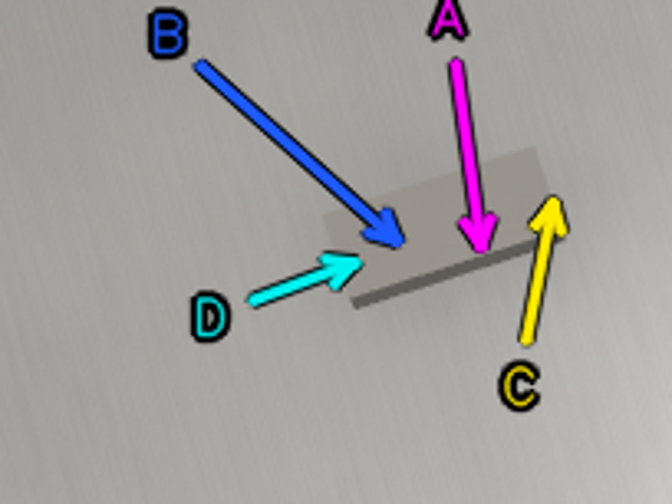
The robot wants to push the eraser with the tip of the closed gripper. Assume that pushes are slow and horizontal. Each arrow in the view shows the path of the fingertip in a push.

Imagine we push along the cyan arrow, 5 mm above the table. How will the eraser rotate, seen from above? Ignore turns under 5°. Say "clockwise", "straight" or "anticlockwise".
straight
